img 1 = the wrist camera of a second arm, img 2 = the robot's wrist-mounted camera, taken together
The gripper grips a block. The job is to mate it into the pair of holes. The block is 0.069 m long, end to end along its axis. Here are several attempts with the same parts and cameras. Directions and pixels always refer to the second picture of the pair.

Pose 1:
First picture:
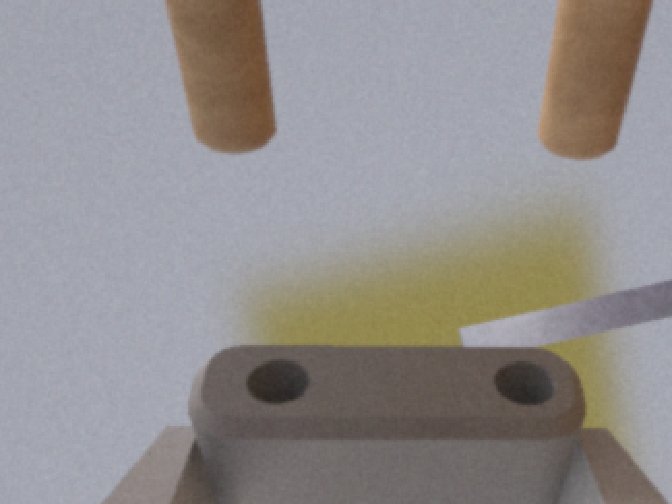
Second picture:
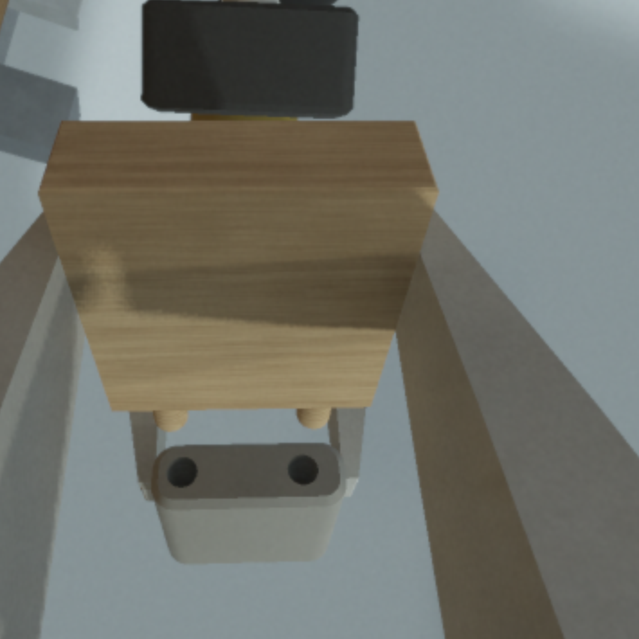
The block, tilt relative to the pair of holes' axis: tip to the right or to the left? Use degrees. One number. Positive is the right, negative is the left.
0

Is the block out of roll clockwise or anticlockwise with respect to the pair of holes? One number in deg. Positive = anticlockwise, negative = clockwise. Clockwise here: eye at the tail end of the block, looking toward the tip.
0
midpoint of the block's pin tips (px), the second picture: (242, 416)
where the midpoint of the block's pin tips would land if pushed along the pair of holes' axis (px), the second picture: (242, 470)

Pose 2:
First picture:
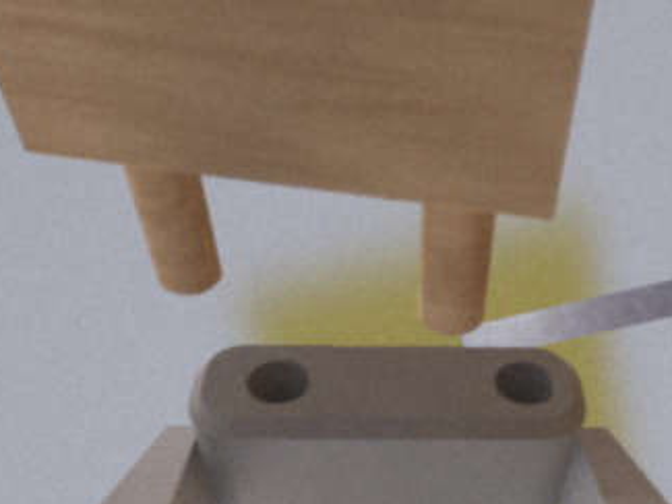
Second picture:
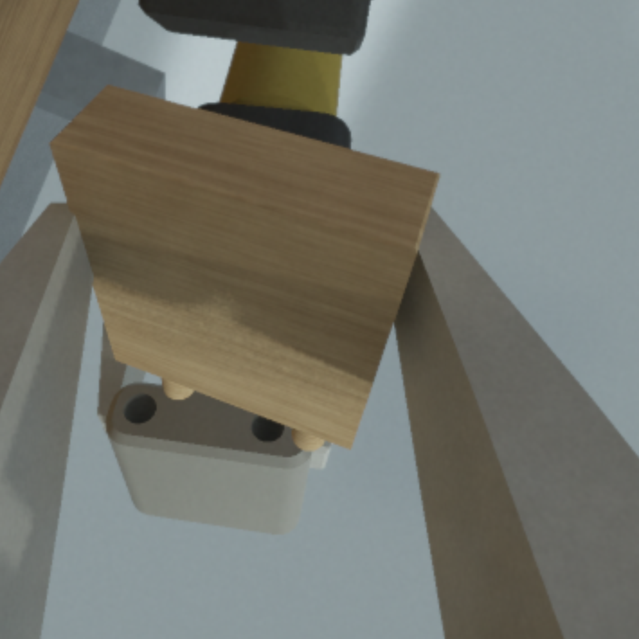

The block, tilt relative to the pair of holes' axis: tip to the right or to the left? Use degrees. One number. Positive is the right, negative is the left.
0

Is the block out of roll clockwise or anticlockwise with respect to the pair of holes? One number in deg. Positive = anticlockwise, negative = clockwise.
-14
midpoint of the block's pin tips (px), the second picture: (242, 410)
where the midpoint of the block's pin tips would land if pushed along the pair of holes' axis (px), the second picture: (242, 431)

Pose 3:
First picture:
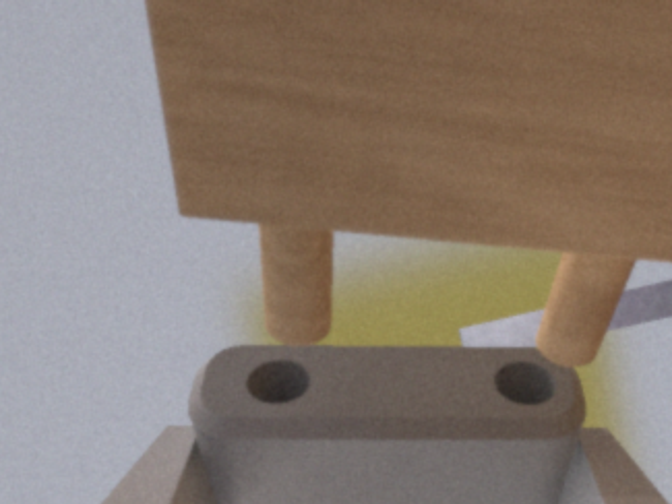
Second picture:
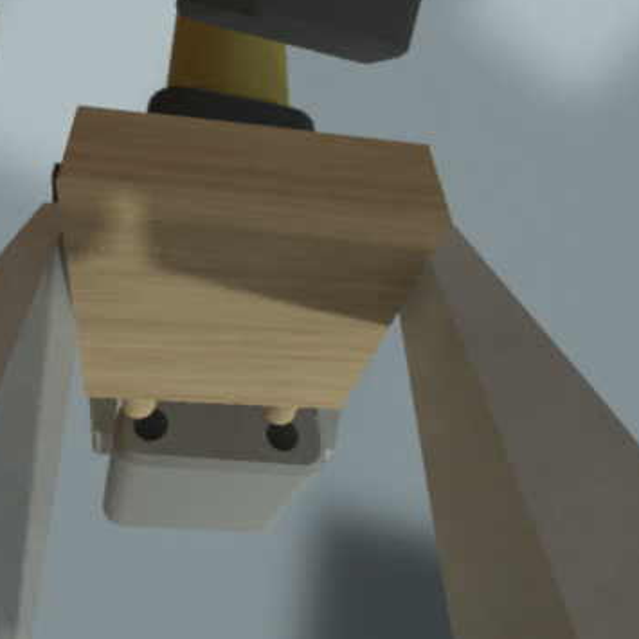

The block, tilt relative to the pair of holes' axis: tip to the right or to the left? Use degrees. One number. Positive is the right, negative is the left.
5

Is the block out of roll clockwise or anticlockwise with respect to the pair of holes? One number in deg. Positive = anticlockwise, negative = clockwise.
0
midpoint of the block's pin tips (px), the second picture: (209, 407)
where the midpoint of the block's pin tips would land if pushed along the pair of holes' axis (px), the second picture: (203, 422)

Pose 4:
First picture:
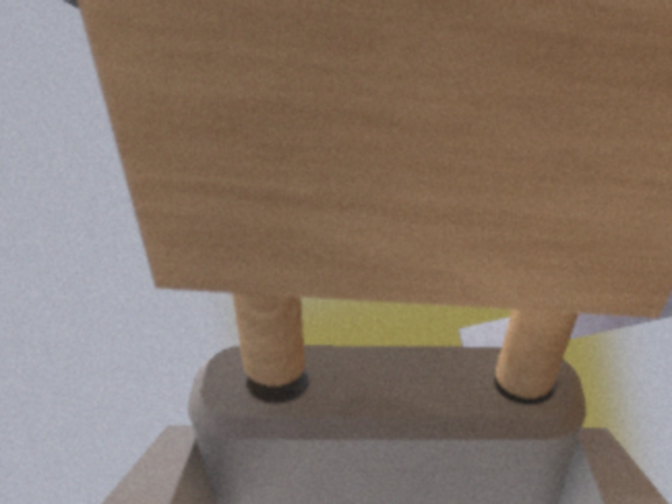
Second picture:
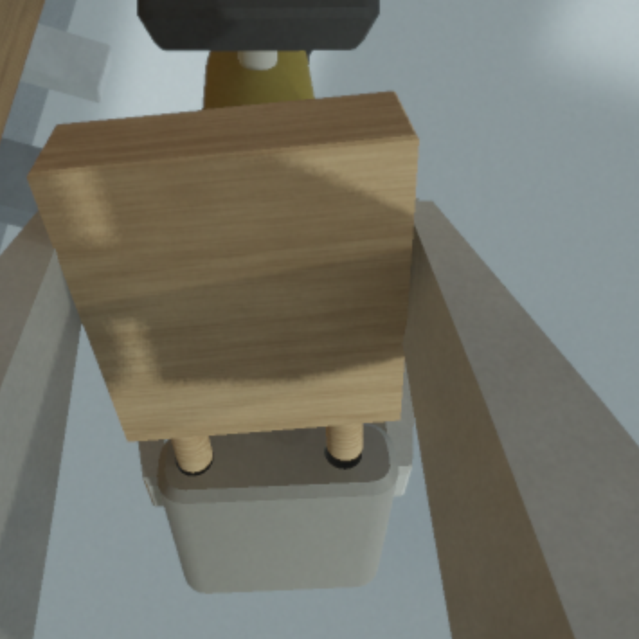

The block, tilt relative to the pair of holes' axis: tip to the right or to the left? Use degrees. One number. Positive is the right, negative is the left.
3

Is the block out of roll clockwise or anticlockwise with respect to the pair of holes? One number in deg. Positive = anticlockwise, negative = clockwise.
0
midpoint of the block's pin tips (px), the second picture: (269, 452)
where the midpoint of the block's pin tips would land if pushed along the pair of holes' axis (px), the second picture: (269, 455)

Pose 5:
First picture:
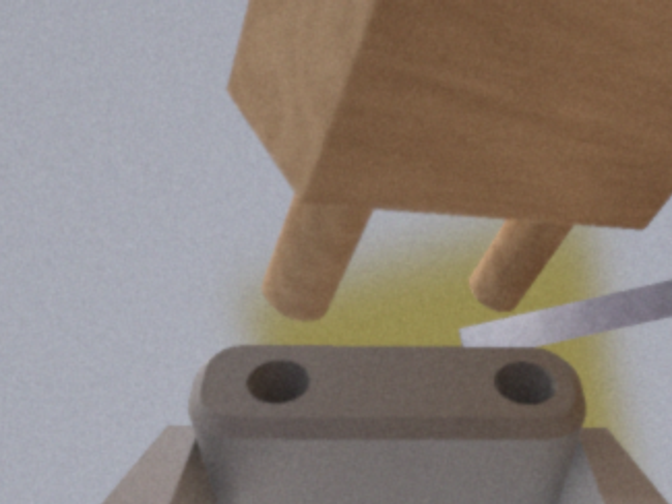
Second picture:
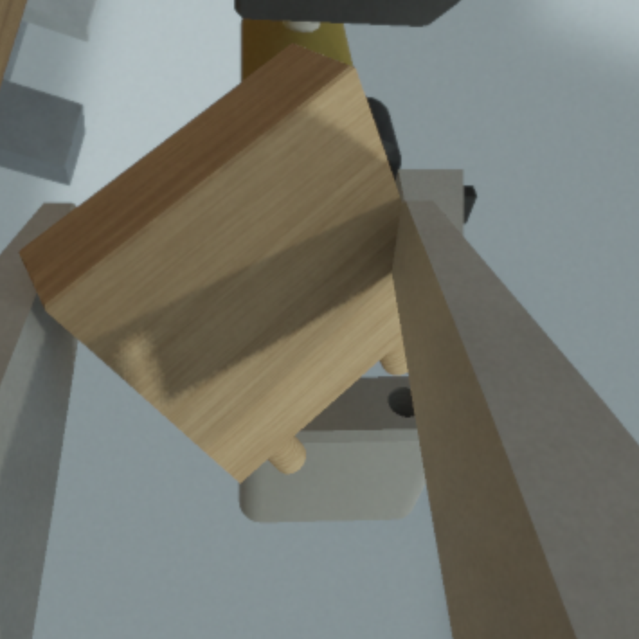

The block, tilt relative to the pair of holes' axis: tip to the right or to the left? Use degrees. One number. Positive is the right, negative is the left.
23

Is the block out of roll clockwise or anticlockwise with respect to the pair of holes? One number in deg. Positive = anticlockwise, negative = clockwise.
32
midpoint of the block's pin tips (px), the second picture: (345, 408)
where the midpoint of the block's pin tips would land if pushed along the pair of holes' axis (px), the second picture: (341, 427)

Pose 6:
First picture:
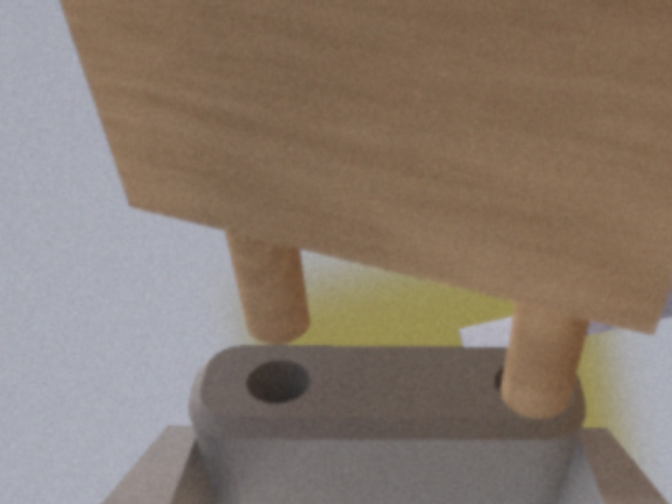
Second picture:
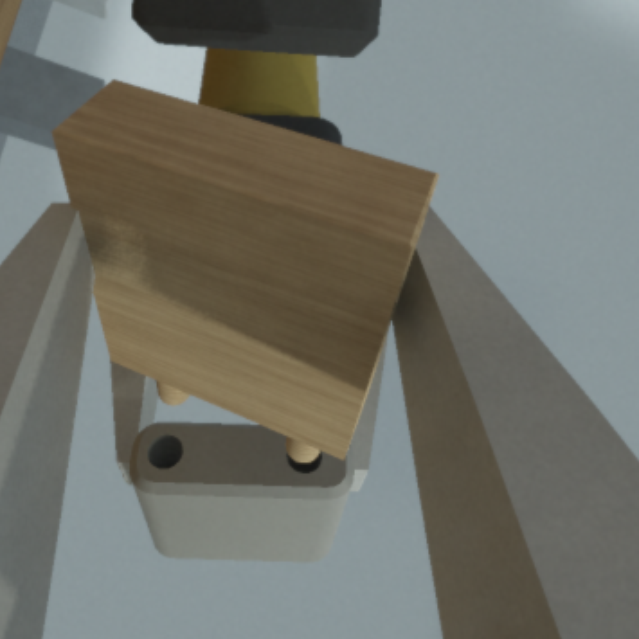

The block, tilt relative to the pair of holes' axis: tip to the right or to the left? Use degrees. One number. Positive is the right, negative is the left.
-1

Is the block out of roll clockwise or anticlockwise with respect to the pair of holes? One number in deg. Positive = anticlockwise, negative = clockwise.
-22
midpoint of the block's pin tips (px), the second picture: (236, 419)
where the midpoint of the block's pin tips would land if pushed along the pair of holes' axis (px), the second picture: (237, 434)
